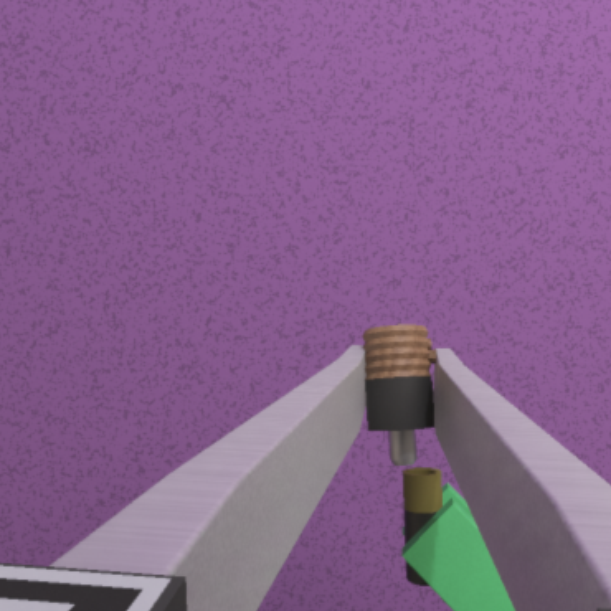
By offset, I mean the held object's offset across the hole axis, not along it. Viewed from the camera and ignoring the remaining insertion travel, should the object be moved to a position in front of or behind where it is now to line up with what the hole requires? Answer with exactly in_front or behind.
behind

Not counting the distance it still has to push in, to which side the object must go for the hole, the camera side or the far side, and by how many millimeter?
To the far side, 14.1 mm.

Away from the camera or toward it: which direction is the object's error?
Toward the camera.

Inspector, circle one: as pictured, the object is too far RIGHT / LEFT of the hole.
Left

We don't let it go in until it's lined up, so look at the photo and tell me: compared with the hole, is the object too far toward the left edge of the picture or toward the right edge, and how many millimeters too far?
Toward the left edge, 4.9 mm

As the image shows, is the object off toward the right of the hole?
No

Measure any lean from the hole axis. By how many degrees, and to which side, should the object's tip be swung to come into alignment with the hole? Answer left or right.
2 degrees, left
